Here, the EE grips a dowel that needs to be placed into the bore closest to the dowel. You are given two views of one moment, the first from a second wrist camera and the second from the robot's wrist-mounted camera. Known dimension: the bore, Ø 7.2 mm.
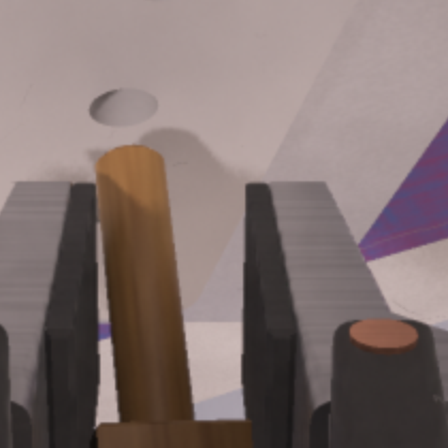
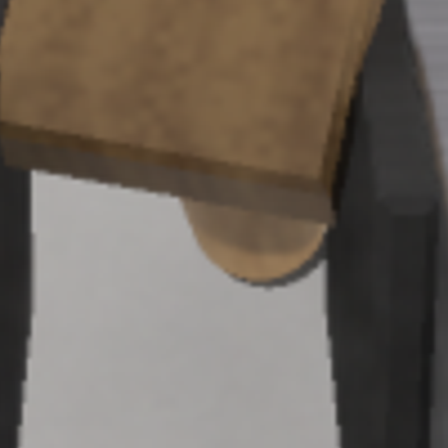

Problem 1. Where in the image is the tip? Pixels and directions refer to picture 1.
(129, 159)

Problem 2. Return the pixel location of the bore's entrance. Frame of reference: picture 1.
(123, 108)

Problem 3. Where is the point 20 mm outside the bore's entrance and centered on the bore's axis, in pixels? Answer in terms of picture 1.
(142, 281)

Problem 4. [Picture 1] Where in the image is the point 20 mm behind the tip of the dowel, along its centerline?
(148, 341)

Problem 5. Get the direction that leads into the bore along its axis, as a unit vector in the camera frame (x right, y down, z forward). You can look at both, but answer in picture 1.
[-0.10, -0.90, 0.43]

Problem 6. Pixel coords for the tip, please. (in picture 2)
(259, 216)

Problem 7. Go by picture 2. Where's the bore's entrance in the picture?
(269, 222)

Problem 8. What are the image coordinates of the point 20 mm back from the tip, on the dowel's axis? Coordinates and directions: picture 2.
(225, 107)

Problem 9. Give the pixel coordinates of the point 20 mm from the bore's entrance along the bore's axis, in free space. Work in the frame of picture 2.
(237, 118)

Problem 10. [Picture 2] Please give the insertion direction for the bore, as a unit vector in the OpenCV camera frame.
[0.10, 0.29, 0.95]

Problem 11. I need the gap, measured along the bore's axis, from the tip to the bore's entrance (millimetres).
7.0

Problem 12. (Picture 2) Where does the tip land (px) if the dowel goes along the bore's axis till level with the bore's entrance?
(270, 248)

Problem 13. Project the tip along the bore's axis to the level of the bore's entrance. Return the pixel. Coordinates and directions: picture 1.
(122, 100)

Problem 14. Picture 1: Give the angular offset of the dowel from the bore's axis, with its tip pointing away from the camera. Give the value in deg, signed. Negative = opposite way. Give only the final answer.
+0.2

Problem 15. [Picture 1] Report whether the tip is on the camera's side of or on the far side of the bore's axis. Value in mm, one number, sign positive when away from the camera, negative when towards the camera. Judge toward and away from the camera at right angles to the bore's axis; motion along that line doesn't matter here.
-1.5

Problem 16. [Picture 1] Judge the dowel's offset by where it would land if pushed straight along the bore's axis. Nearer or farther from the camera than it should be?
nearer
